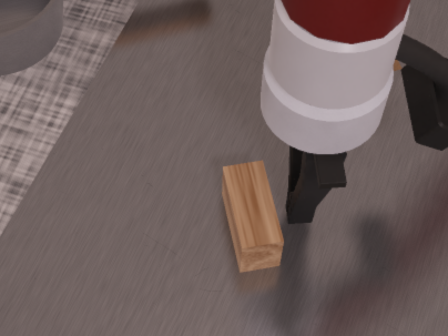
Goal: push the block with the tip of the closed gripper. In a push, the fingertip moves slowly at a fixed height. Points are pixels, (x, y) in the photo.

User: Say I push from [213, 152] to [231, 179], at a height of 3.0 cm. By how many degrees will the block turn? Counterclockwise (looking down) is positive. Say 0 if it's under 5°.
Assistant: 0

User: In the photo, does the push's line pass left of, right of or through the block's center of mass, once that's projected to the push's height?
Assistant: Through it
